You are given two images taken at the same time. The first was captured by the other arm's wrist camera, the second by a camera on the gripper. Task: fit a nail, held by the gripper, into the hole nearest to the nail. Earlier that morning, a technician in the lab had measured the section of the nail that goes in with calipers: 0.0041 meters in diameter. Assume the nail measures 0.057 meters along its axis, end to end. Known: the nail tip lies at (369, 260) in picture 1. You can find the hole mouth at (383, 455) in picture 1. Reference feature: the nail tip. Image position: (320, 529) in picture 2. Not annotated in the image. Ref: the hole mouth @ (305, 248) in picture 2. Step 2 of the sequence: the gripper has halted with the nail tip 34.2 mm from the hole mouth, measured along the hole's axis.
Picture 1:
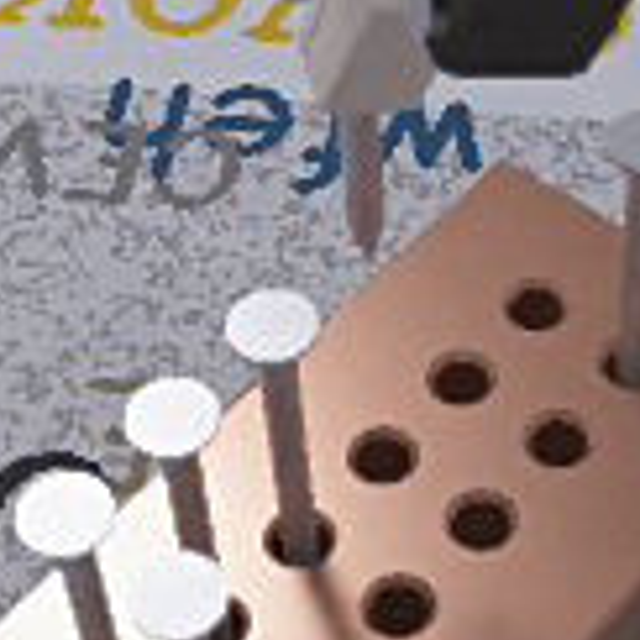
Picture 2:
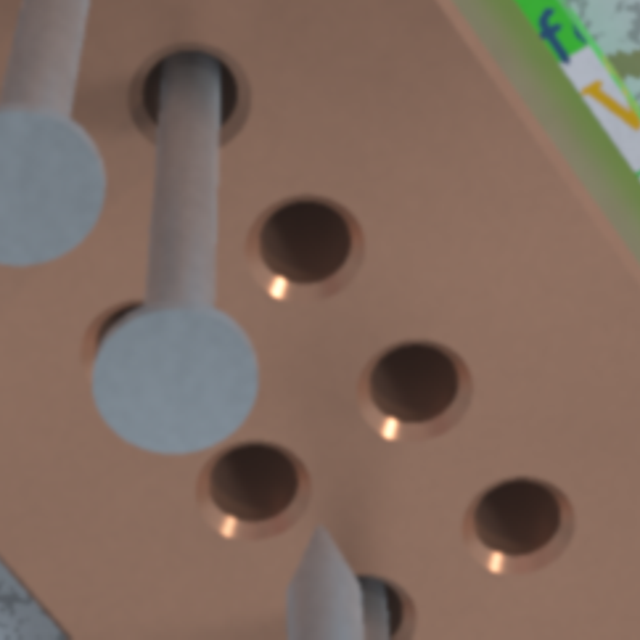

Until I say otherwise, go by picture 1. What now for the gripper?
It's lined up and straight, so guide it straight in.
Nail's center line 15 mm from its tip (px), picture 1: (361, 159)
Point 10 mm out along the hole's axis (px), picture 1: (379, 402)
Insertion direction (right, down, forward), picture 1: [0.04, 0.64, 0.77]
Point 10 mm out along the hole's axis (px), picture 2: (309, 318)
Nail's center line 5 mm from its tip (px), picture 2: (322, 581)
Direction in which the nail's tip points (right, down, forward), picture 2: [-0.09, -0.31, 0.95]
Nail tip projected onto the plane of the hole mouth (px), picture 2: (305, 250)
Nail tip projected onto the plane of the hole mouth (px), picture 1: (384, 455)
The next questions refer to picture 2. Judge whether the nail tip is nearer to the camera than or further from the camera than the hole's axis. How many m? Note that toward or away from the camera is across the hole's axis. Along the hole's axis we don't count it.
Further, 0.0001 m
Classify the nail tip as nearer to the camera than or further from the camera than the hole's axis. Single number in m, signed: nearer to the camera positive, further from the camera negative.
-0.0001
